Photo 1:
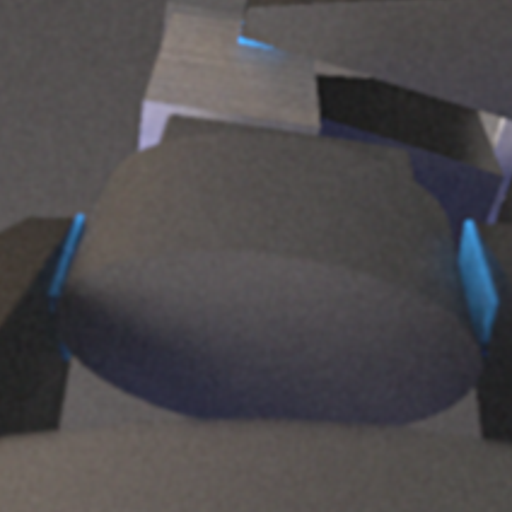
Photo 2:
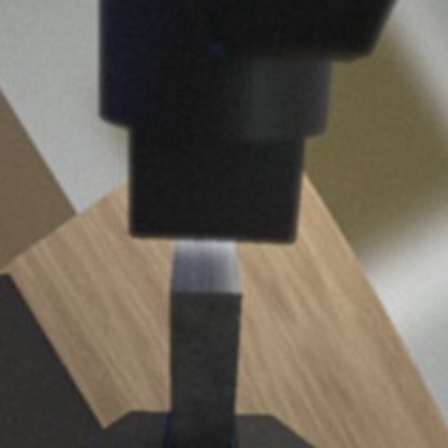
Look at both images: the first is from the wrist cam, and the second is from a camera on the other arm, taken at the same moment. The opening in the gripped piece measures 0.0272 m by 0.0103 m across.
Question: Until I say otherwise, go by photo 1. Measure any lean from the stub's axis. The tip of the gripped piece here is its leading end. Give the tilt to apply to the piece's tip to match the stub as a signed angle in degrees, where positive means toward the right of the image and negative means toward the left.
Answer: -1.8°

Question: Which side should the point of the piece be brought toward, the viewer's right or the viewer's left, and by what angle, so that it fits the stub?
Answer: The viewer's left, 1.8°

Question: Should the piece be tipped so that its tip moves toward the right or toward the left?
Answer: Its tip should move toward the left.

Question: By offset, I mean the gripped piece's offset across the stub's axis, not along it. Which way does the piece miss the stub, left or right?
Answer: right

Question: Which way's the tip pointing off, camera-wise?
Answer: Away from the camera.

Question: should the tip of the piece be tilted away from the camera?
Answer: no

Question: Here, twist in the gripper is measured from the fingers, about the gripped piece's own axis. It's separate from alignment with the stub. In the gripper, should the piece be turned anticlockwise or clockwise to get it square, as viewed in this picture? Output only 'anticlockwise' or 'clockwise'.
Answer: anticlockwise

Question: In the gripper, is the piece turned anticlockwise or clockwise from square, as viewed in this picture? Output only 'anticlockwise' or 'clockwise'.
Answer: clockwise

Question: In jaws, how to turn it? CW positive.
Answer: -8.2°

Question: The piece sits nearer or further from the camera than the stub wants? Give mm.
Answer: Further, 1 mm.

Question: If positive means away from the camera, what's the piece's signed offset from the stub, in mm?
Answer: +1 mm
